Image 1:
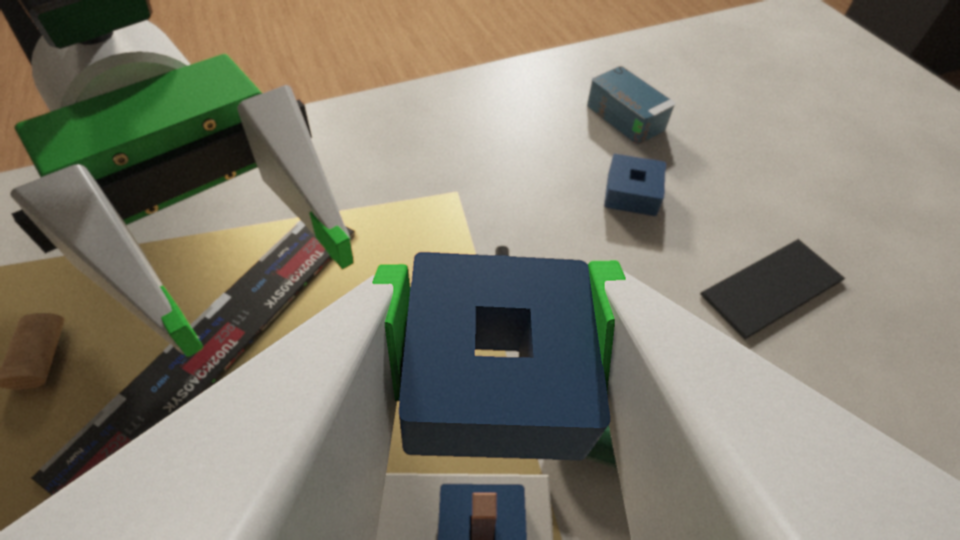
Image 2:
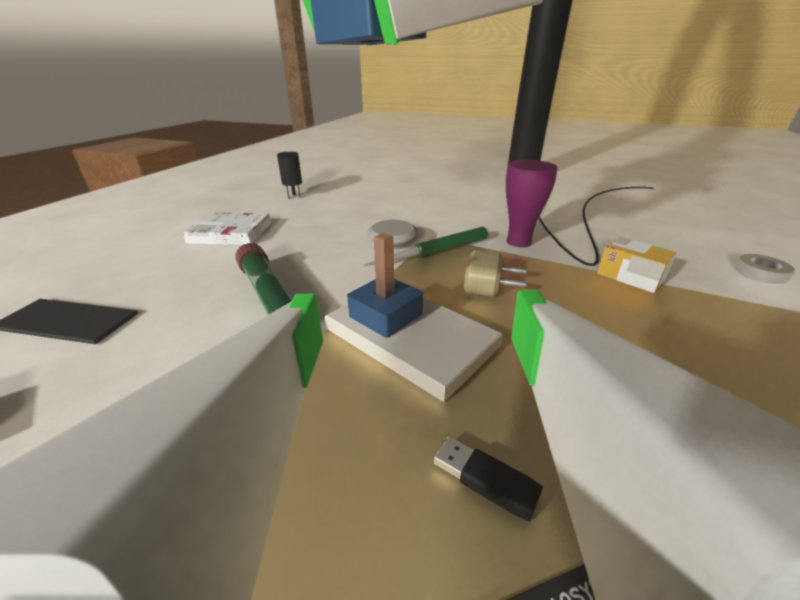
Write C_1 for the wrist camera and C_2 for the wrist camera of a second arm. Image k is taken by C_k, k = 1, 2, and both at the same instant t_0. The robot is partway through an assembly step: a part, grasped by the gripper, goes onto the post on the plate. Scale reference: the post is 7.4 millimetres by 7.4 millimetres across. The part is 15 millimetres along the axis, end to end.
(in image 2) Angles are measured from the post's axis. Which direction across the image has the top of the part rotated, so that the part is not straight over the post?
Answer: Left
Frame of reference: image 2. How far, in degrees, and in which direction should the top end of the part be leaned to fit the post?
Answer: 3° to the right
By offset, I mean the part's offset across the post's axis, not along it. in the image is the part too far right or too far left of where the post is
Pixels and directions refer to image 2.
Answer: too far left
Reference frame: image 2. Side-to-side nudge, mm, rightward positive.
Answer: 2.4 mm
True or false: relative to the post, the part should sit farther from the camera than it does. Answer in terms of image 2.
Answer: True
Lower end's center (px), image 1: (494, 373)
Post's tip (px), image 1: (484, 505)
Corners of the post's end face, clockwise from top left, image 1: (474, 494), (494, 494), (494, 516), (474, 515)
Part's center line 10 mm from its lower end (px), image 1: (500, 347)
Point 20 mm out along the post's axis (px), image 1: (486, 486)
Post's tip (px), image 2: (383, 236)
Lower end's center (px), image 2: (371, 41)
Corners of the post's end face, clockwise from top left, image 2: (375, 236), (383, 232), (392, 235), (383, 239)
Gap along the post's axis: 84.1 mm
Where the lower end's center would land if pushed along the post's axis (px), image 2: (379, 238)
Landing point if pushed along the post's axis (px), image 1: (484, 493)
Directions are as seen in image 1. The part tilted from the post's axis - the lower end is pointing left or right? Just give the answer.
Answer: Left
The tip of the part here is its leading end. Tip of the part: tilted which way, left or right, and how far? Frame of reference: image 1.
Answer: 4° to the left
